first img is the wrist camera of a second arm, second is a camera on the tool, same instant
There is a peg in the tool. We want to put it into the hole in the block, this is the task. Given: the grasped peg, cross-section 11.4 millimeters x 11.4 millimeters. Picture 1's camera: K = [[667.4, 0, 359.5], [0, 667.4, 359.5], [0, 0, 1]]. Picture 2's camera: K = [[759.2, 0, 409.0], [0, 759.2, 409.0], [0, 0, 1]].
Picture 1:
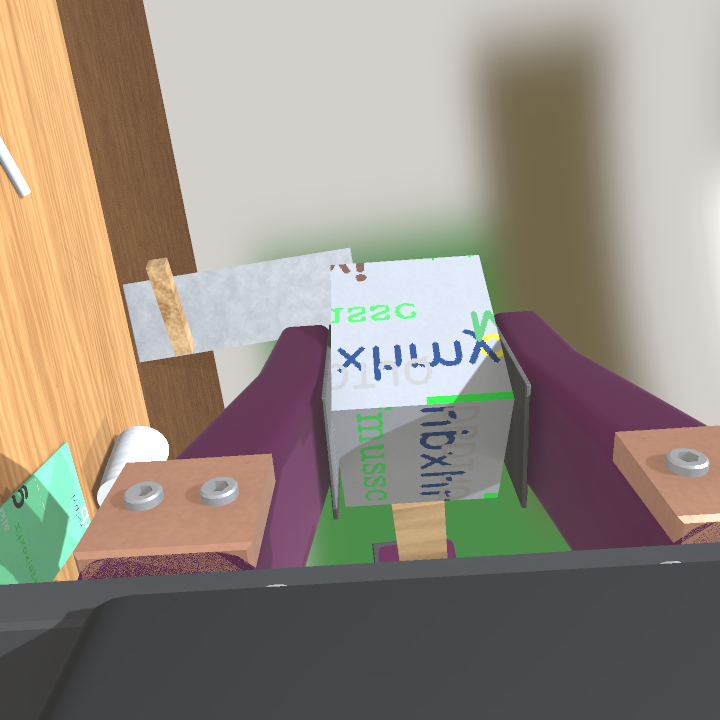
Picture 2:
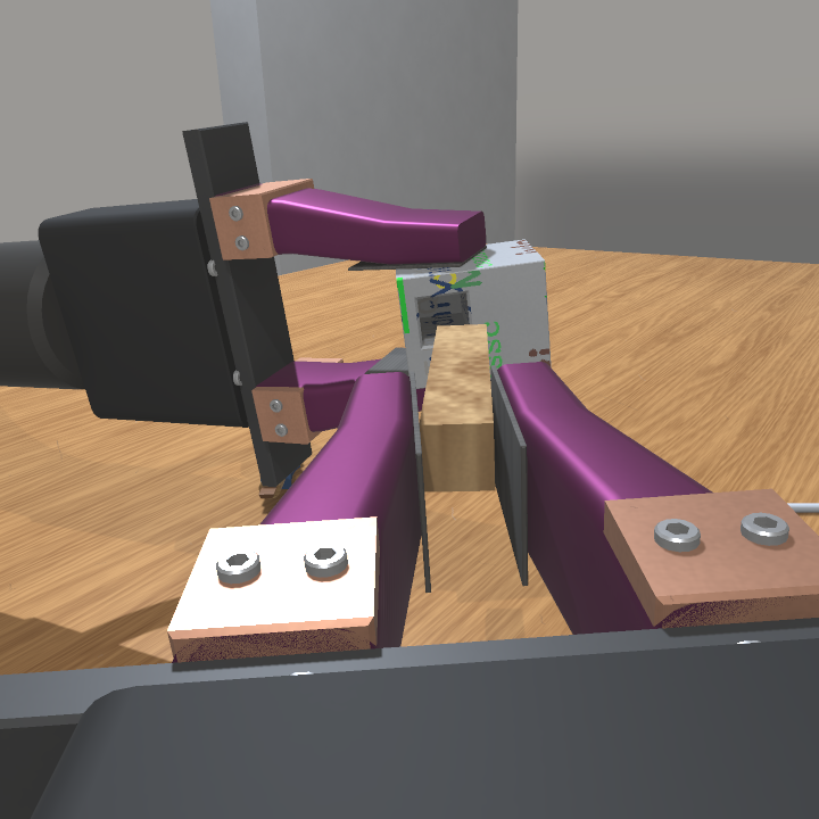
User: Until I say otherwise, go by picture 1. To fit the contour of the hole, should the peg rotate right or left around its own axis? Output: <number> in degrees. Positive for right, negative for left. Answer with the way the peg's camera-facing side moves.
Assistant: -4
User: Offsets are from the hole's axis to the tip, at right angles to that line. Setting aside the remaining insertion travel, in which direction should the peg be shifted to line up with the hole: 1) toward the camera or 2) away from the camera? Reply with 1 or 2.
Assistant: 1
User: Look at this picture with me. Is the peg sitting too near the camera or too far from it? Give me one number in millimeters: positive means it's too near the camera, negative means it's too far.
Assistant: -2.6 mm
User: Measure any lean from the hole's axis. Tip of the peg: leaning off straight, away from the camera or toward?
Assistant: Away
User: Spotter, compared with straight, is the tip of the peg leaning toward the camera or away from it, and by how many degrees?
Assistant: Away from the camera, 5°
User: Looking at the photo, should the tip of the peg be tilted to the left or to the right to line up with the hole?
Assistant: To the right.
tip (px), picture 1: (414, 485)
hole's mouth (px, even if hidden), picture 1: (430, 455)
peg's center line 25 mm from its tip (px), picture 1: (420, 547)
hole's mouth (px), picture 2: (444, 320)
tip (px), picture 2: (462, 348)
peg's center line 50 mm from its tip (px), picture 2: (459, 426)
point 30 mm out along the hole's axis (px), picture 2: (453, 358)
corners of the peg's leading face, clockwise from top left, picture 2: (437, 326), (486, 324), (487, 371), (439, 373)
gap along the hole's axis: 15.4 mm
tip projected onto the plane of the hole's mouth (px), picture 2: (457, 330)
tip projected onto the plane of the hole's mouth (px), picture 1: (414, 445)
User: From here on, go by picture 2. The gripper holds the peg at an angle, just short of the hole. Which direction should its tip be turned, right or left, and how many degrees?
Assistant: Left, 5 degrees
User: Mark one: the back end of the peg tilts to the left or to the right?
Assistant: left
